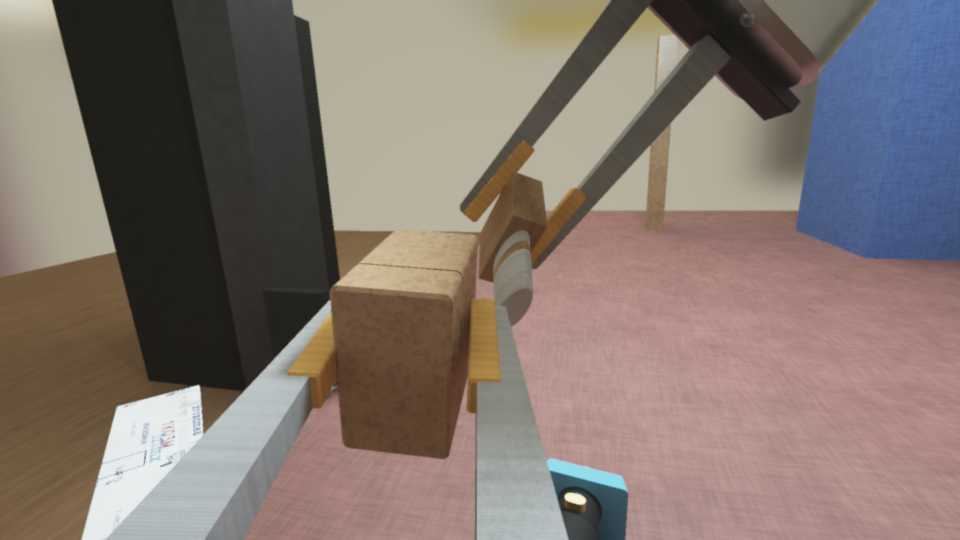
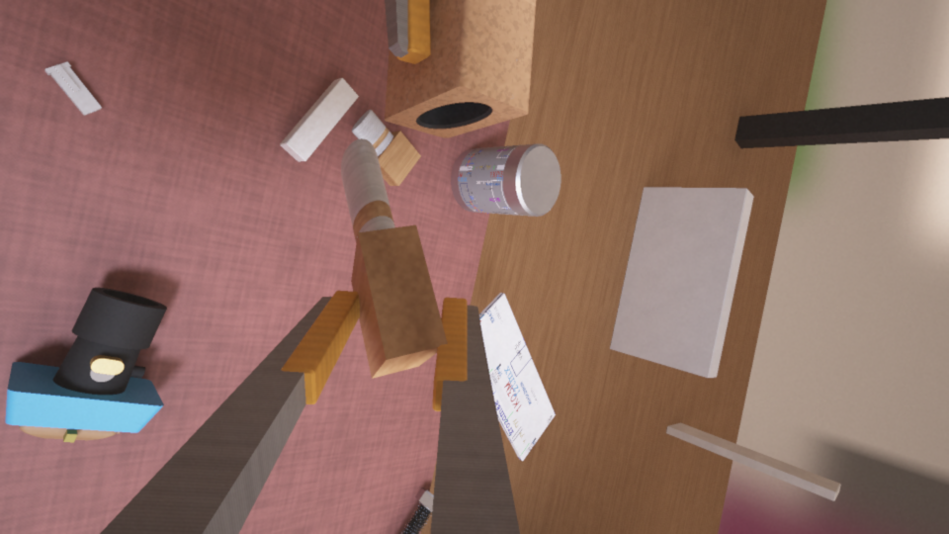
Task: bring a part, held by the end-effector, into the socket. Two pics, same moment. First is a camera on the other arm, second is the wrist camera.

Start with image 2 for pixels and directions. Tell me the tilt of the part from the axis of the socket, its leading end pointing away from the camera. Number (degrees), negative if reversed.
19
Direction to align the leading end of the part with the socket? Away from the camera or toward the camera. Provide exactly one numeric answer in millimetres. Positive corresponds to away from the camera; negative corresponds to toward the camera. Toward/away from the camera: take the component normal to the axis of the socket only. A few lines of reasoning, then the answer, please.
Image 2: leading end at (358, 164), socket at (452, 116)
Image 1: leading end at (512, 310), socket at (434, 296)
Let g be the gap along the axis, d the offset away from image 2's camera, and s the offset to the right in image 2
s ≈ -23.1 mm
In image 2 it looks 13.5 mm out along the axis: 0.95 g + 0.31 d + 0.03 s = 13.5
In image 1 it looks 7.0 mm out along the axis: 0.45 g - 0.89 d + 0.09 s = 7.0
Solving: g = 15.7 mm, d = -2.3 mm
Answer: 2.3
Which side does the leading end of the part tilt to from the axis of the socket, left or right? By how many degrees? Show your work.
Leading end at (358, 164)
50 mm back along its center line: (403, 358)
If it were straight, that would be at (345, 361)
The difference has a component of 61.2 px right
At about 4.3 px/mm, that's 61.2 / 4.3 = 14.2 mm
Its tail end leans asin(14.2 / 50) = 16° that way, so its leading end points left
Answer: Left, 16 deg
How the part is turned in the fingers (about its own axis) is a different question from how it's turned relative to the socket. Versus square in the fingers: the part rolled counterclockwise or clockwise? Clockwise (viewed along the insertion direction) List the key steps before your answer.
Across its leading end, its midline runs from (341, 165) to (375, 163)
Square in the fingers, that would run from (341, 168) to (375, 160)
So it's rolled about 14° clockwise
Answer: Clockwise
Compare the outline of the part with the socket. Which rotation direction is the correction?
Clockwise
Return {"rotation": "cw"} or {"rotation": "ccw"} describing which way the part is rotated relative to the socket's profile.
{"rotation": "ccw"}
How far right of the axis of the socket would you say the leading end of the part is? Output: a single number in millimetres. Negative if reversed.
-23.1
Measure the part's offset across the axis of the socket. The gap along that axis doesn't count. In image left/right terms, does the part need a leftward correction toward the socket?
No
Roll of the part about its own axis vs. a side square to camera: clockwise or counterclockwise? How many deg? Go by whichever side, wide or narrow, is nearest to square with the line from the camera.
Clockwise, 10 deg
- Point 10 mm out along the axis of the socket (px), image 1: (441, 283)
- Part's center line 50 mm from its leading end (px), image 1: (509, 210)
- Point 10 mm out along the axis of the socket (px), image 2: (449, 154)
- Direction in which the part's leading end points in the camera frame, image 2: [-0.27, -0.93, 0.26]
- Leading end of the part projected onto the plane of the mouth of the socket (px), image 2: (362, 102)
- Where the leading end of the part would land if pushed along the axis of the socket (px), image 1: (510, 335)
